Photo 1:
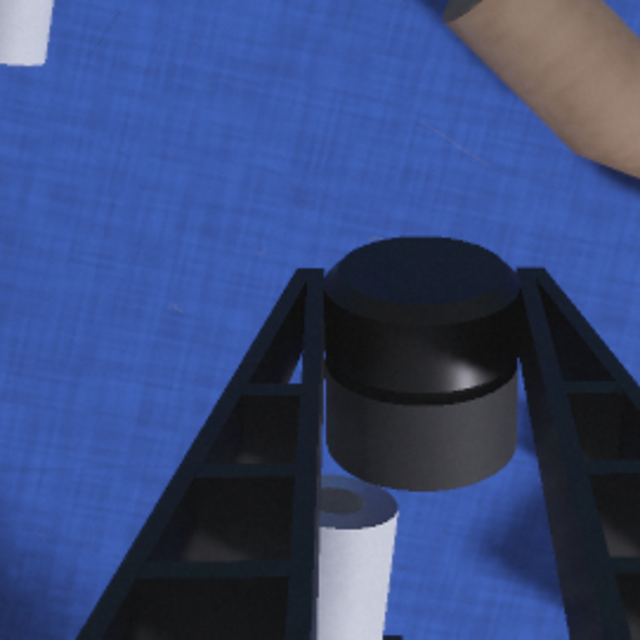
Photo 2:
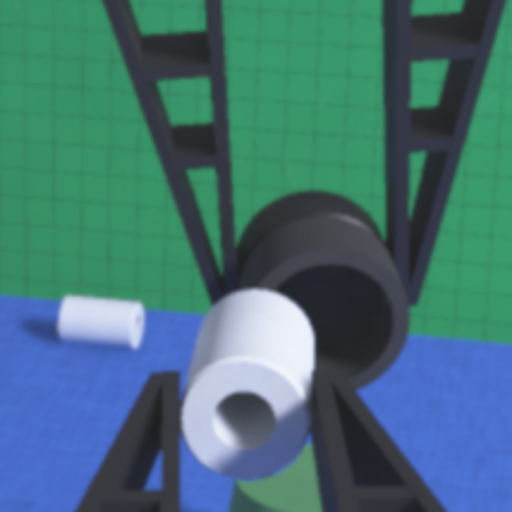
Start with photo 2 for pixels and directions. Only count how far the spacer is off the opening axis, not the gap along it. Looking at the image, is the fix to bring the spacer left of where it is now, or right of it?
The fix is to bring it right.

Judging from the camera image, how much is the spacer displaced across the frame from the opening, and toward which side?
10.8 mm toward the left

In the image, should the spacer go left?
No

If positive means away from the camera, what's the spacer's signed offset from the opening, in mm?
-3.4 mm

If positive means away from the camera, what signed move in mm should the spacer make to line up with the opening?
+3.4 mm

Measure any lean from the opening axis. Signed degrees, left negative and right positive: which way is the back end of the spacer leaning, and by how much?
-6°

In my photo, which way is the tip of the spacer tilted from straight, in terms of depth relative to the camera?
Away from the camera
